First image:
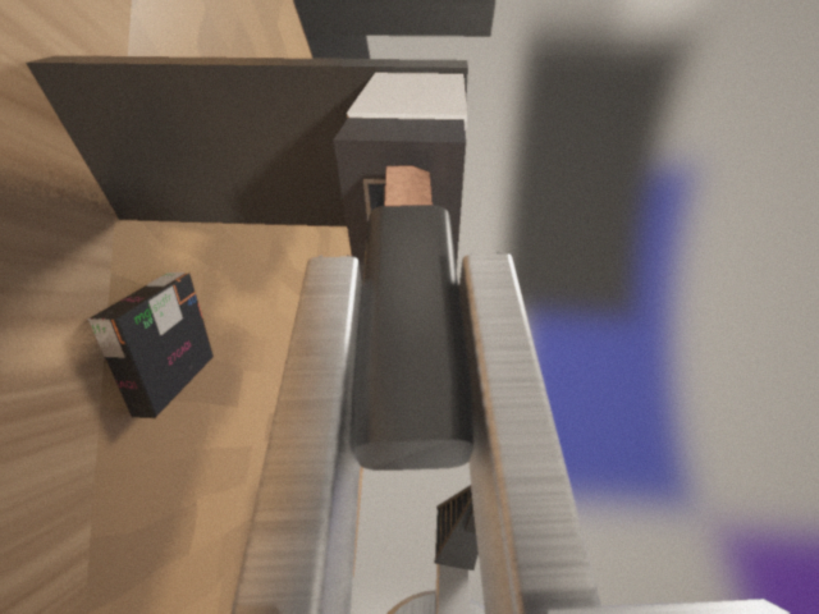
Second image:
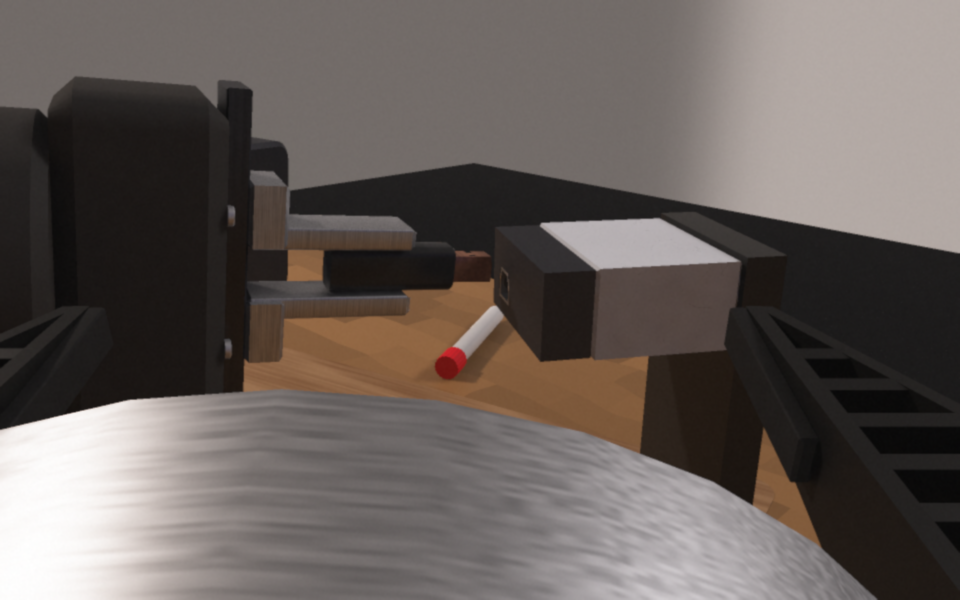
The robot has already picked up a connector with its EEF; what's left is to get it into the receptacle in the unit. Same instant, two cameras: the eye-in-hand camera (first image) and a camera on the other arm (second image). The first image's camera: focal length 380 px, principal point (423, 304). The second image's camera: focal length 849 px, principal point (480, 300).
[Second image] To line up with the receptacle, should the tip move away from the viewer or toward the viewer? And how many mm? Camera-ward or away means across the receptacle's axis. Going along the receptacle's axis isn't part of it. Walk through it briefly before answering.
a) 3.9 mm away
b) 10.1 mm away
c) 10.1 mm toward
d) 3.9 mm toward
The second image: tip at (486, 265), receptacle at (504, 285)
The first image: tip at (408, 185), receptacle at (388, 203)
Let g be the gap along the axis, d the offset away from the second image's camera, and s the offset downward in the second image
s ≈ -6.0 mm
In the second image it looks 4.9 mm out along the axis: 0.97 g + 0.26 d = 4.9
In the first image it looks -4.0 mm out along the axis: 0.47 g - 0.73 d + 0.5 s = -4.0
Solving: g = 4.0 mm, d = 3.9 mm
Answer: d

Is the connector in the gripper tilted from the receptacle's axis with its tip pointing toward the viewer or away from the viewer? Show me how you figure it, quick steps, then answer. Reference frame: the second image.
If it were straight, the connector would be seen about 76° from end-on
It's seen about 66° from end-on
Its back end leans 76 - 66 = 10° toward the viewer, so its tip points away from the viewer
Answer: Away

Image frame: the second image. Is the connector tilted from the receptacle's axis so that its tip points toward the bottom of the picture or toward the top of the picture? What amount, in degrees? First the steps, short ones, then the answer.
Tip at (486, 265)
30 mm back along its center line: (389, 266)
If it were straight, that would be at (385, 270)
The difference has a component of 4.3 px toward the top of the picture
At about 3.53 px/mm, that's 4.3 / 3.53 = 1.2 mm
Its back end leans asin(1.2 / 30) = 2° that way, so its tip points toward the bottom of the picture
Answer: 2° down

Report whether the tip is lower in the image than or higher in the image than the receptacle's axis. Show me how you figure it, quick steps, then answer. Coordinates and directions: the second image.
Tip at (486, 265), receptacle at (504, 285)
Gap along the axis ≈ 4.0 mm
Pushed straight in, it lands at (499, 265)
Its miss has a component of 20.4 px toward the top of the picture
Scale that way ≈ 3.41 px/mm
Offset = 20.4 / 3.41 = 6.0 mm
Answer: Higher
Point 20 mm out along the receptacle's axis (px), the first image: (372, 261)
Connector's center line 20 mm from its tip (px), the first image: (410, 264)
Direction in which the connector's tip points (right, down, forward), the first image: [-0.04, -0.78, 0.63]
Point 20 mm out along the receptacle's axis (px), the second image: (436, 289)
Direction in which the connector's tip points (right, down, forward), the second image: [0.92, -0.02, 0.40]
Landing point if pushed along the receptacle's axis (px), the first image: (410, 176)

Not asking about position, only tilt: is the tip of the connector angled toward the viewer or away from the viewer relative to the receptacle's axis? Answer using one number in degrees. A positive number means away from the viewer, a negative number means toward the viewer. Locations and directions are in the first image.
-8

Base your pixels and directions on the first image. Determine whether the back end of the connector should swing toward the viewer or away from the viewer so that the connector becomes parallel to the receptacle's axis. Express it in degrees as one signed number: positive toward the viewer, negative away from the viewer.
8

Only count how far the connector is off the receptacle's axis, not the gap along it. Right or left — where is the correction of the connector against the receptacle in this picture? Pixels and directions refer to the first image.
Left

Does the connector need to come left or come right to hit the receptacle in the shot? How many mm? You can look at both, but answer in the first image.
Left, 2.9 mm
